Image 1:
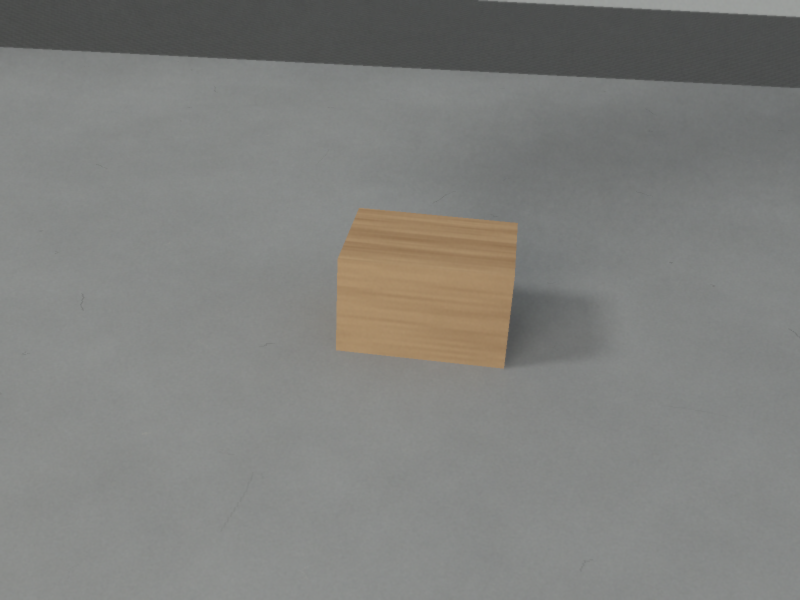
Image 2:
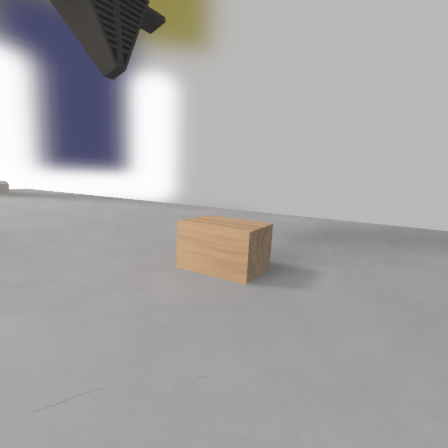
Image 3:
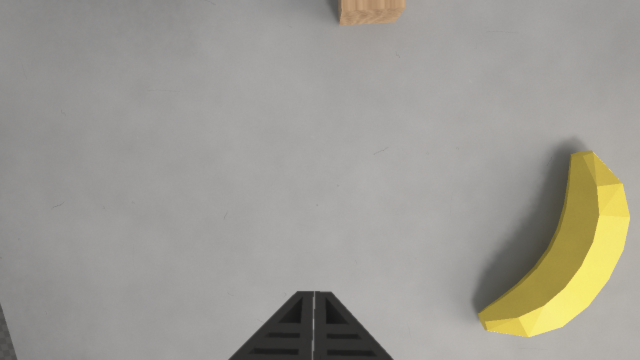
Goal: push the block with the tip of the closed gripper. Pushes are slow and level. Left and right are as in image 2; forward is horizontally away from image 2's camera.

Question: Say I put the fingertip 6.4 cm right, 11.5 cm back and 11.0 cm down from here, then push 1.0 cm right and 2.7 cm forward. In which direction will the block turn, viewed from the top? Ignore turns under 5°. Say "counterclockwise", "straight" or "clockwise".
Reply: clockwise
